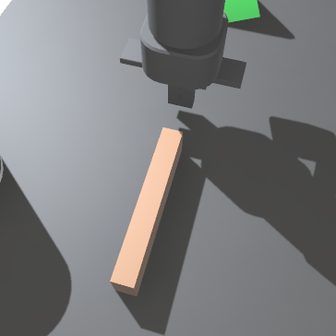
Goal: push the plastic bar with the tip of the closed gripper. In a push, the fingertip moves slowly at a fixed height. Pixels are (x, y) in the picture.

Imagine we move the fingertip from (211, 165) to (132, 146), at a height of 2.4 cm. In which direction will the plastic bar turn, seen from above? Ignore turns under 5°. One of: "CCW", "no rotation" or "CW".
CCW
